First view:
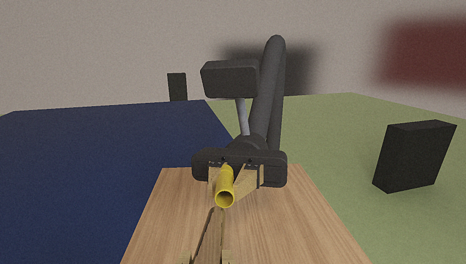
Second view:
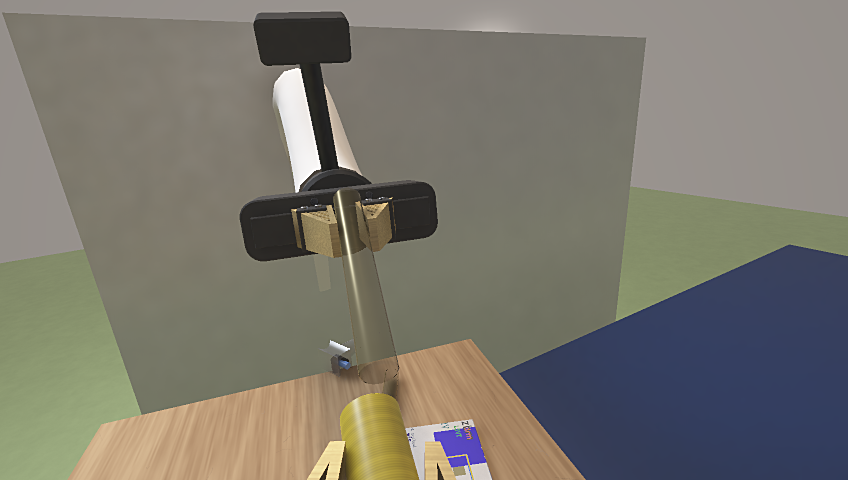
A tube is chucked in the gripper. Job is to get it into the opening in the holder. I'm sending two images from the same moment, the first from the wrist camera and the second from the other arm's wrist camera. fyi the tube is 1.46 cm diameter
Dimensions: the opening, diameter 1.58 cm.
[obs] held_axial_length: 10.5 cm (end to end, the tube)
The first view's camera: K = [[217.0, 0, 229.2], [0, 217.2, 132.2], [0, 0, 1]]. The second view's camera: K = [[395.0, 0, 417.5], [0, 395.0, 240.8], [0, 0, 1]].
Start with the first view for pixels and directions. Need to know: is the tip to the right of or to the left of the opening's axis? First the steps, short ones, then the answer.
Tip at [217, 214], opening at [224, 199]
Gap along the axis ≈ 18.3 mm
Pushed straight in, it lands at [217, 203]
Its miss has a component of 6.6 px left
Scale that way ≈ 1.1 px/mm
Offset = 6.6 / 1.1 = 6.0 mm
Final answer: Left
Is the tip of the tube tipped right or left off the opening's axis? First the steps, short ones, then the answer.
Tip at [217, 214]
50 mm back along its center line: [211, 241]
If it were straight, that would be at [214, 260]
The difference has a component of 3.0 px left
At about 1.68 px/mm, that's 3.0 / 1.68 = 1.8 mm
Its back end leans asin(1.8 / 50) = 2° that way, so its tip points right
Final answer: Right
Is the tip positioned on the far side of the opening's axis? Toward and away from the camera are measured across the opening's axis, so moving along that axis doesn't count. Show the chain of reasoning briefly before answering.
The first view: tip at [217, 214], opening at [224, 199]
The second view: tip at [379, 374], opening at [369, 413]
Let g be the gap along the axis, d the offset away from the first view's camera, and s the offset to the right in the first view
s ≈ -6.0 mm
In the first view it looks 12.3 mm out along the axis: 0.45 g + 0.89 d + 0.03 s = 12.3
In the second view it looks 11.6 mm out along the axis: 0.79 g - 0.61 d + 0.01 s = 11.6
Solving: g = 18.4 mm, d = 4.7 mm
Final answer: Yes
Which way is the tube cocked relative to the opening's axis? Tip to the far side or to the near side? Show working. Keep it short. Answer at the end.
If it were straight, the tube would be seen about 31° from end-on
It's seen about 17° from end-on
Its back end leans 31 - 17 = 14° to the near side, so its tip points to the far side
Final answer: Far side
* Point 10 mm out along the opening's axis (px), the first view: [224, 204]
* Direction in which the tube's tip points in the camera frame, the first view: [0.00, 0.07, 1.00]
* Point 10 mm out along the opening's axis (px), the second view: [364, 388]
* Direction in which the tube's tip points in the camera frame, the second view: [0.24, 0.67, -0.71]
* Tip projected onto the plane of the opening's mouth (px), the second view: [390, 418]
